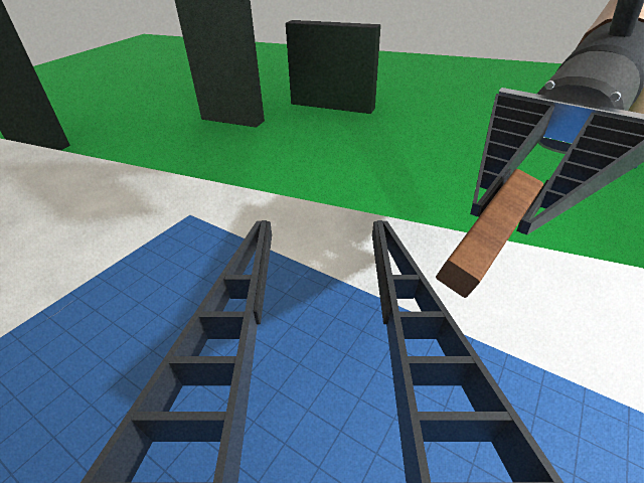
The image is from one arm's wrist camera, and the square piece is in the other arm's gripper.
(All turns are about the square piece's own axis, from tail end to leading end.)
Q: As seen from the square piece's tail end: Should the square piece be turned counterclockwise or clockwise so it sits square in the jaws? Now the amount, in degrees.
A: Clockwise, 15°

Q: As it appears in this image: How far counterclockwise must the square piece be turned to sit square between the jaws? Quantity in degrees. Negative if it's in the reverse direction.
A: 15

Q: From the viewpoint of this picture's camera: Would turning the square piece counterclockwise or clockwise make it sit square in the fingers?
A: Counterclockwise

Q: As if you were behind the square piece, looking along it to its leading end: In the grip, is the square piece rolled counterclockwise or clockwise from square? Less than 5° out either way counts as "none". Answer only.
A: Counterclockwise

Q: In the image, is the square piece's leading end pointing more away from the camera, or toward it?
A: Toward
